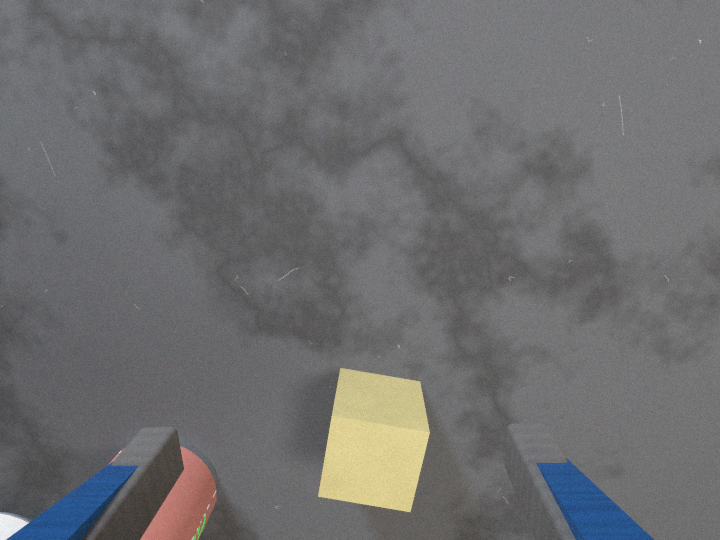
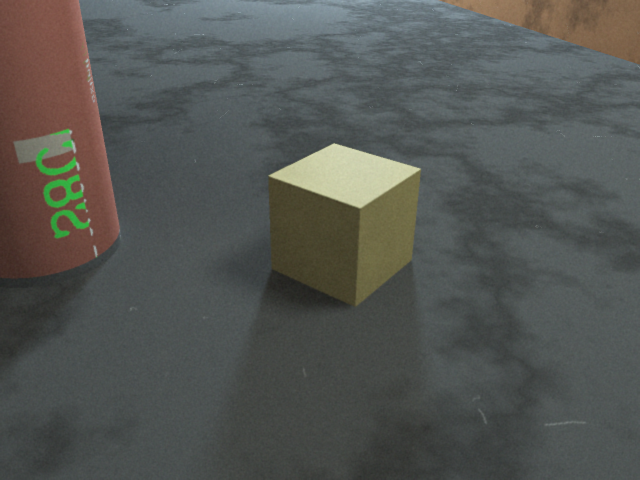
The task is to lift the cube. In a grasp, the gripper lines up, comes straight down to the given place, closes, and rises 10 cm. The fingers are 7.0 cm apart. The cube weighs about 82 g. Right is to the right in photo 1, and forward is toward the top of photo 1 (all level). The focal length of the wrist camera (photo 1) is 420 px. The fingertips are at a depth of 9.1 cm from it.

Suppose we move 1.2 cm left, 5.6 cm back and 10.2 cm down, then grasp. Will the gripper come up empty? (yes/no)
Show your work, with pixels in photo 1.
Open fingertips: (263, 407) and (407, 405)
Their height above the table: 3.1 cm
Way in: a finger hits the cube at (412, 432).
Answer: yes

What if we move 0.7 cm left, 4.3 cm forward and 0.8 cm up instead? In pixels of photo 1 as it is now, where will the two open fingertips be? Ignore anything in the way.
(94, 269) and (497, 257)
